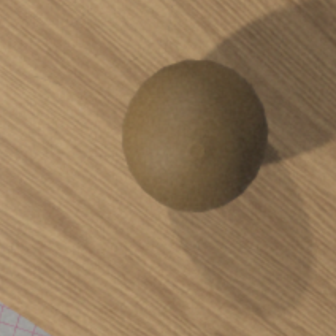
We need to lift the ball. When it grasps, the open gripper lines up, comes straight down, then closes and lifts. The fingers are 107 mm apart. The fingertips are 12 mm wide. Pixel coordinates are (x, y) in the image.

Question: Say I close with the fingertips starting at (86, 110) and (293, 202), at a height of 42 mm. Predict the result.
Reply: It's held firmly, and lifts cleanly.
